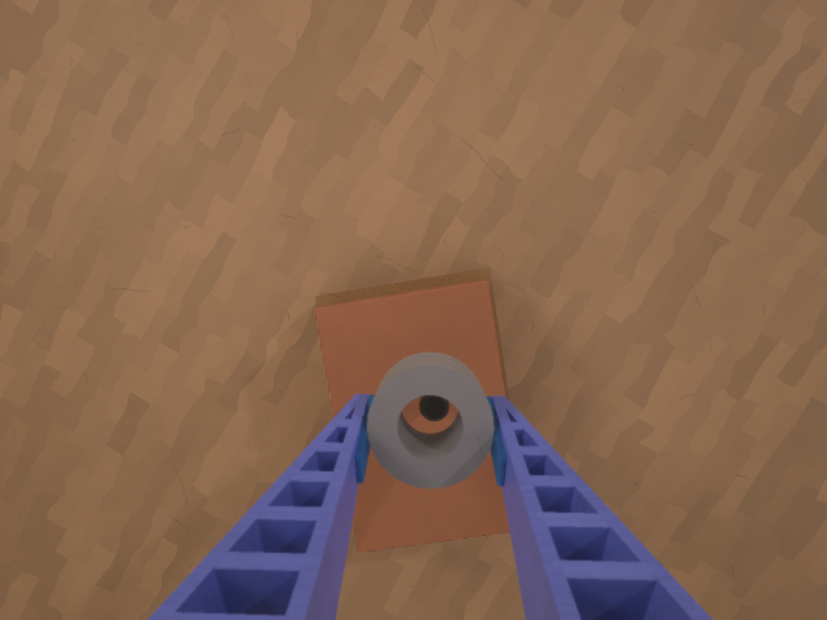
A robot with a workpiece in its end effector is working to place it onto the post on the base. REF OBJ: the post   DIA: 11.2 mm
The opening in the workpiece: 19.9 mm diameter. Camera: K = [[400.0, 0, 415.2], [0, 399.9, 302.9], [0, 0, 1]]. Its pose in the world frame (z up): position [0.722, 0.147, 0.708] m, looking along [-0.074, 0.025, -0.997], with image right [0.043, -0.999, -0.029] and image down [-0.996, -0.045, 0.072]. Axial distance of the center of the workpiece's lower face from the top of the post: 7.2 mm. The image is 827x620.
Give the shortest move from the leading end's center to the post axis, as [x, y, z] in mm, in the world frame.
[-3.2, -1.8, 0.0]

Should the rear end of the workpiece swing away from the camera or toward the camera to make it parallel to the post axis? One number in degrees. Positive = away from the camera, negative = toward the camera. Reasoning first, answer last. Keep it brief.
Leading end at (430, 405)
10 mm back along its center line: (430, 415)
If it were straight, that would be at (430, 415)
The difference has a component of 0.1 px toward the camera
At about 3.0 px/mm, that's 0.1 / 3.0 = 0.0 mm
Its rear end leans asin(0.0 / 10) = 0° that way
Answer: 0

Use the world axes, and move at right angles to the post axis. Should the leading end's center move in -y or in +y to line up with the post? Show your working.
Move right ≈ 1.5 mm, along [0.08, -1.00, 0.00]
Move away from the camera ≈ 3.3 mm, along [-1.00, -0.08, 0.00]
y: 1.5 × -1.0 + 3.3 × -0.08 = -1.8 mm
Answer: -y

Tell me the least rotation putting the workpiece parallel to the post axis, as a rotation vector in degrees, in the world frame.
[0, 0, 0]

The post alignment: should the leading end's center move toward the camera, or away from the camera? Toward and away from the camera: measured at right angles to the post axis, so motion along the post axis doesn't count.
Away

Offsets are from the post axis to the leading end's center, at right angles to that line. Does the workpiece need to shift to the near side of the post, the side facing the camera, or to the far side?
far

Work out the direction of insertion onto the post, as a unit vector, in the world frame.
[0.00, 0.00, -1.00]

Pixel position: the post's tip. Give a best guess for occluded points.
(434, 408)

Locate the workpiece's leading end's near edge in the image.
(427, 352)

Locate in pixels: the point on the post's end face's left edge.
(423, 408)

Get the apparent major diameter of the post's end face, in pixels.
22 px

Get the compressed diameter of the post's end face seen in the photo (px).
22 px

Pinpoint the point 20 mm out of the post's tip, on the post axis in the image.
(435, 429)

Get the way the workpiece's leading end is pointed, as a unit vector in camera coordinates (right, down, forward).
[0.03, -0.07, 1.00]

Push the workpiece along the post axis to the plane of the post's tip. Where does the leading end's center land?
(429, 399)

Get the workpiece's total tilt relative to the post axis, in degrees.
0°
